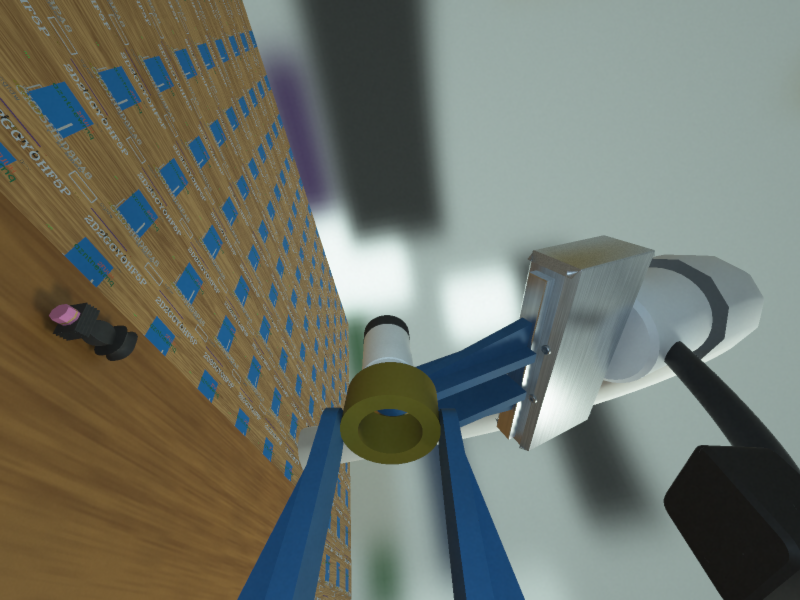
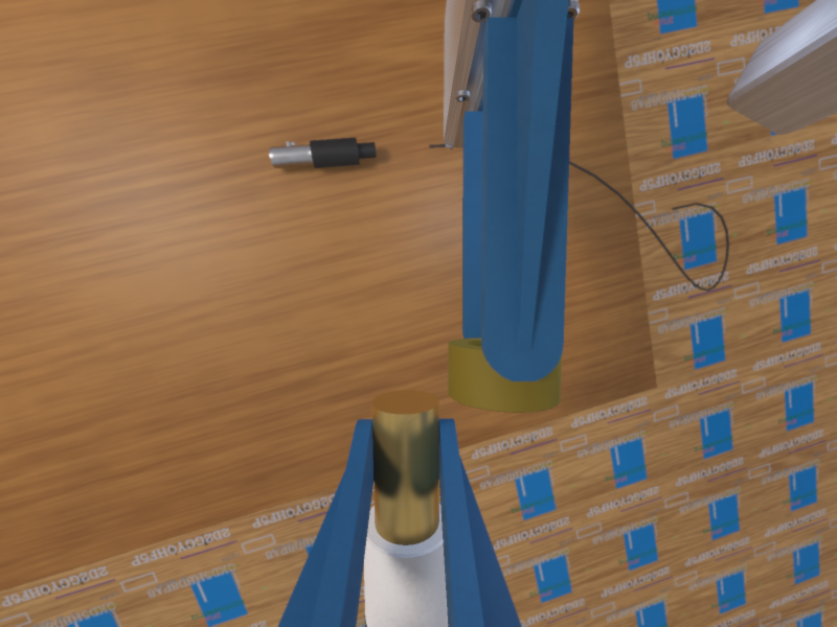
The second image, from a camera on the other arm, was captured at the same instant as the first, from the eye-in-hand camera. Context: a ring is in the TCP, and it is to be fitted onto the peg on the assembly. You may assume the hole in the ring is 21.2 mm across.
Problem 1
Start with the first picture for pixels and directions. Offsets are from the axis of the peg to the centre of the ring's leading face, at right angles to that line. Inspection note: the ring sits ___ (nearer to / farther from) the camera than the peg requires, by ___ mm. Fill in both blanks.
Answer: Nearer to, 29 mm
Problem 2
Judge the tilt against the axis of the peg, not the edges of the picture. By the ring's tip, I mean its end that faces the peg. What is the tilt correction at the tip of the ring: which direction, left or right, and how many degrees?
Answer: Left, 4.1°
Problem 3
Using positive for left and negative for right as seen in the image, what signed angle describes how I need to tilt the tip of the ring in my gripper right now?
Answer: 4.1°
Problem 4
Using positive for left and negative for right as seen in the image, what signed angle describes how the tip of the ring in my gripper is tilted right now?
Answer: -4.1°
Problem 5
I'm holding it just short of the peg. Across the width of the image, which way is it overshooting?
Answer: To the right.
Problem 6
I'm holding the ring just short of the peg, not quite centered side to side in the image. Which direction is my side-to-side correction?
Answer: Leftward.
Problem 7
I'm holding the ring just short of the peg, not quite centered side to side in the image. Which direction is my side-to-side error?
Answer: Rightward.
